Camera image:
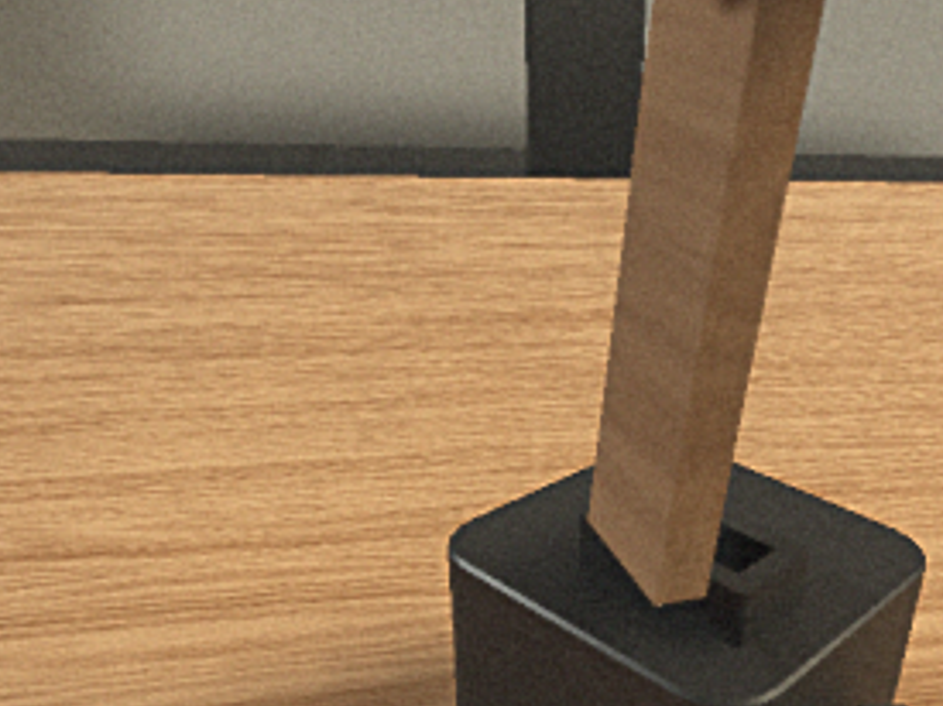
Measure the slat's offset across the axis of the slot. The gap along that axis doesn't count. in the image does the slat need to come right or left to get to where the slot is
right
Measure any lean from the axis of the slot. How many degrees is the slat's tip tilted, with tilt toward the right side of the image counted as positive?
-4.7°
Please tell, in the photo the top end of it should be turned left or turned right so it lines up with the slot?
left
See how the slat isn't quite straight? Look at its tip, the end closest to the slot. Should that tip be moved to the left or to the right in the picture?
Right
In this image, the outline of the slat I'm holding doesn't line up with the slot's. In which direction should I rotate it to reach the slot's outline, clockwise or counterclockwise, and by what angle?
Counterclockwise, 23.4°.
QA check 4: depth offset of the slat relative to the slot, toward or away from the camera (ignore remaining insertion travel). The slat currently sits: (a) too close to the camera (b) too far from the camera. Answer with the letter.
a
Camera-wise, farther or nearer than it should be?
Nearer
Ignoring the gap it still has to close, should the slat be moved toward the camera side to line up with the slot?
No
